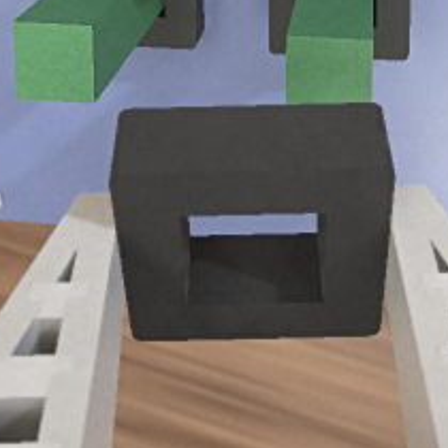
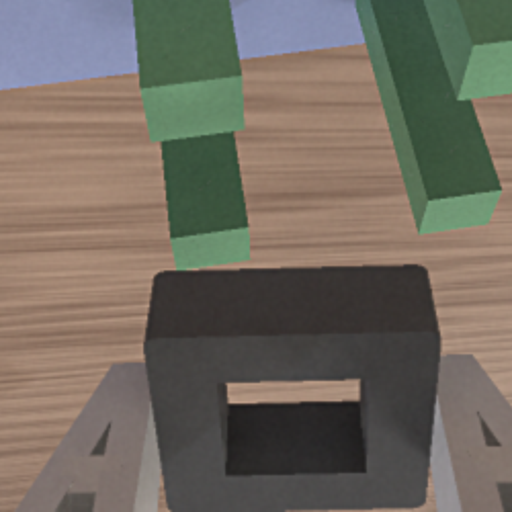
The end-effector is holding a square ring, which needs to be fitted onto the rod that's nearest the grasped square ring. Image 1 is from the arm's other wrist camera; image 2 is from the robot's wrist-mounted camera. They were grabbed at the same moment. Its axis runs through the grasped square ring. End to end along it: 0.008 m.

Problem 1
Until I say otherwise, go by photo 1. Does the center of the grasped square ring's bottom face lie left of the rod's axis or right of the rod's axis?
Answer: Left
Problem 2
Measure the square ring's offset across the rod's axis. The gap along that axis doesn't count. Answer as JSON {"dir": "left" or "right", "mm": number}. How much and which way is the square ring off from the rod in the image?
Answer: {"dir": "left", "mm": 6.3}
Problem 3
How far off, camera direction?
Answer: 1.0 mm too far from the camera.
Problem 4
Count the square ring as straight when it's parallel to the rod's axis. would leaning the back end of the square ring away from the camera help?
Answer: no
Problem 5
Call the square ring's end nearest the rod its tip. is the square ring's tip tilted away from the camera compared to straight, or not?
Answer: no
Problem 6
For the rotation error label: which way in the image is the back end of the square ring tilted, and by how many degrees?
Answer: Right, 11°
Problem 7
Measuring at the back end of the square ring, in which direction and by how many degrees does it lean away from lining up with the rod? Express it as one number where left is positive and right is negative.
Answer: -11°
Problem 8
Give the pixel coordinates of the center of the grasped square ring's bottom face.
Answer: x=252, y=191
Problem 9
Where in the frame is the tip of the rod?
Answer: x=328, y=78
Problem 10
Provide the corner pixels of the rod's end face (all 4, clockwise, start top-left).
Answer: x=286, y=35, x=373, y=40, x=371, y=121, x=285, y=116
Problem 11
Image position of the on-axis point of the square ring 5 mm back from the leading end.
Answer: x=253, y=234
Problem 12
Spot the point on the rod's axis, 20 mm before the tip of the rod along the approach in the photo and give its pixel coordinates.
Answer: x=320, y=148
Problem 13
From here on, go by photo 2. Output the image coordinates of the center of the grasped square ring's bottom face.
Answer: x=292, y=358
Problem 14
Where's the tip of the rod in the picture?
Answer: x=194, y=110
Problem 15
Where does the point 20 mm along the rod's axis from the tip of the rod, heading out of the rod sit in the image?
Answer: x=215, y=270
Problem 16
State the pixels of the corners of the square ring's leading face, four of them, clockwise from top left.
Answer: x=151, y=268, x=428, y=261, x=414, y=435, x=175, y=441
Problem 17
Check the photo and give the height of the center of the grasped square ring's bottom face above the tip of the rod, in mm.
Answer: 30.2 mm
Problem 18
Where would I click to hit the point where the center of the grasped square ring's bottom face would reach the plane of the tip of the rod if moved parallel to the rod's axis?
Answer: x=248, y=103
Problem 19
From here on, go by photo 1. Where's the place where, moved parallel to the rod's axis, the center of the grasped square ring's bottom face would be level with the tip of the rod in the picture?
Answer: x=281, y=75
